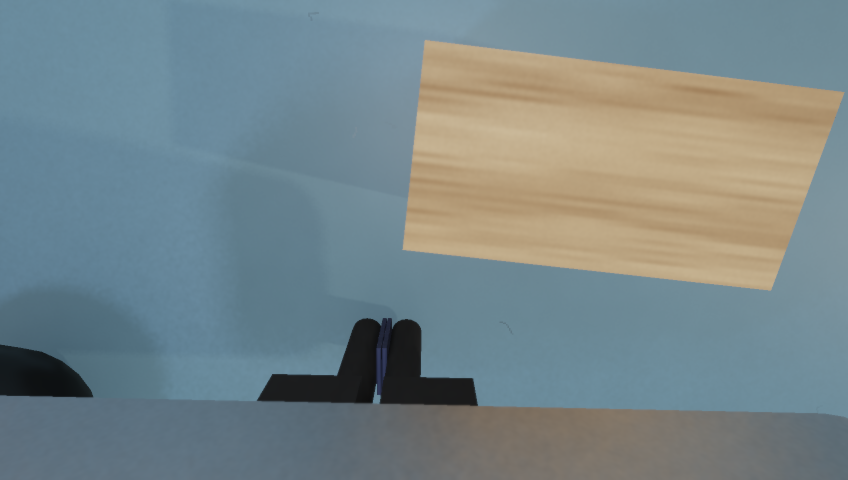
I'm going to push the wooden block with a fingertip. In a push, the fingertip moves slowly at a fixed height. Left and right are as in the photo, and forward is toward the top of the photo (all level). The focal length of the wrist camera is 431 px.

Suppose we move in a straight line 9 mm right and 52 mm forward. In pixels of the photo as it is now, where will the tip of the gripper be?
(418, 159)

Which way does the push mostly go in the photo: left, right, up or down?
up

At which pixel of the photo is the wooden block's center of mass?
(568, 160)

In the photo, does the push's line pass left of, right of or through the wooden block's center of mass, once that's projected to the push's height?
Left of it

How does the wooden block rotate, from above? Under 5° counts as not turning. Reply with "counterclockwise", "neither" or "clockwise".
clockwise
